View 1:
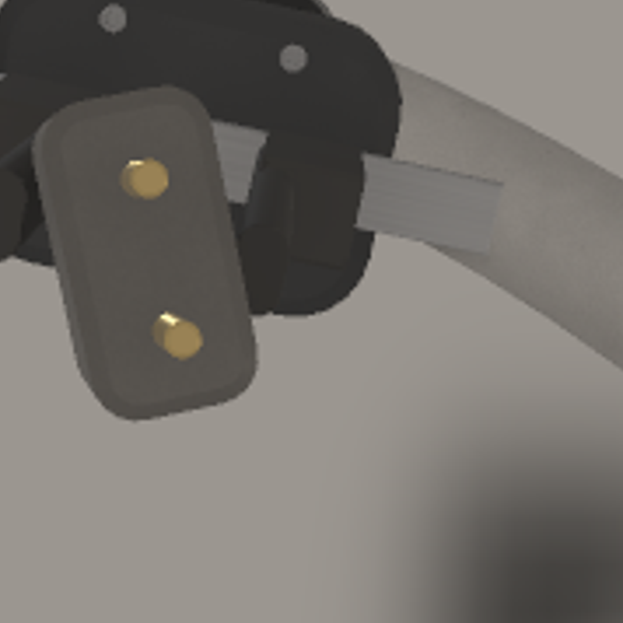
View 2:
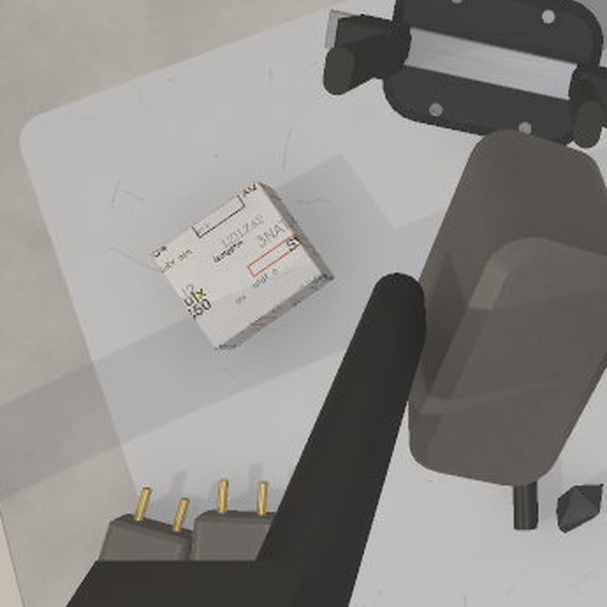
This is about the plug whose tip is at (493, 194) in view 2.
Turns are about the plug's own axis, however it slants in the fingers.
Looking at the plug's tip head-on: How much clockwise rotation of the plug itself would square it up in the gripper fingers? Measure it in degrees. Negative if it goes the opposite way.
23.4

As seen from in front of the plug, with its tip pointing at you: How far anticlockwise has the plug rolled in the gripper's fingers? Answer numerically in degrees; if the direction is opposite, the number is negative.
23.4

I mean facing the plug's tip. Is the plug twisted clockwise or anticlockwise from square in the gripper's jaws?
anticlockwise
